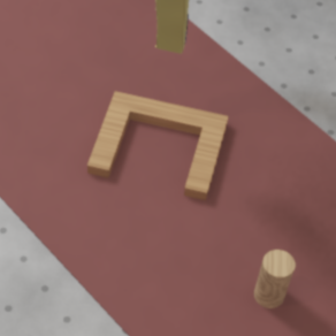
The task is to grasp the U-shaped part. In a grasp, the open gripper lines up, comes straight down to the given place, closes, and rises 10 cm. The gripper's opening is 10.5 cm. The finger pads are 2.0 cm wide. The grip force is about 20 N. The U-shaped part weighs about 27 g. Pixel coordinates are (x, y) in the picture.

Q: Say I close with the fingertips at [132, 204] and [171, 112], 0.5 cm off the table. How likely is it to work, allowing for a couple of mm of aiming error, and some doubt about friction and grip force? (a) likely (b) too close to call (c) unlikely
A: c
